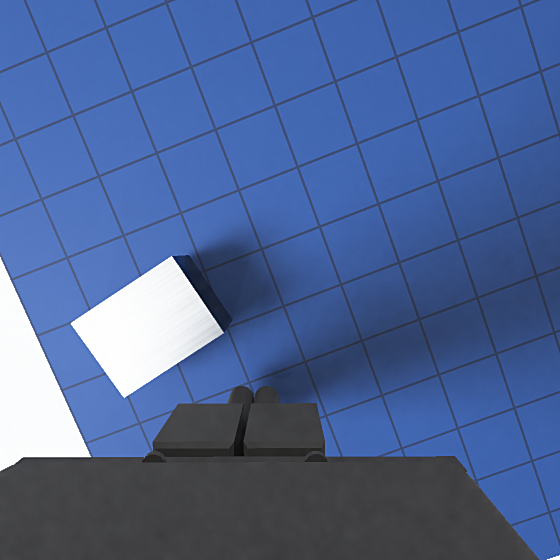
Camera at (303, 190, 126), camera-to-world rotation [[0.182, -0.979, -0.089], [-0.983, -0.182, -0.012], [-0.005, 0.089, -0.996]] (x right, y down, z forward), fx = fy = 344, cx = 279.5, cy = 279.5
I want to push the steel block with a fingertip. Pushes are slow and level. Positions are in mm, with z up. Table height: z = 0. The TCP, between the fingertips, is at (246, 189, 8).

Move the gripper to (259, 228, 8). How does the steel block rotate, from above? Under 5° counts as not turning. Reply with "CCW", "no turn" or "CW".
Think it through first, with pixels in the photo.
The push goes from (254, 407) to (153, 352).
In the photo, it goes mostly left.
The center of mass is at (158, 321).
The push's line passes below the center of mass.
Pushing left, below the center of mass, turns it clockwise.
Answer: CW
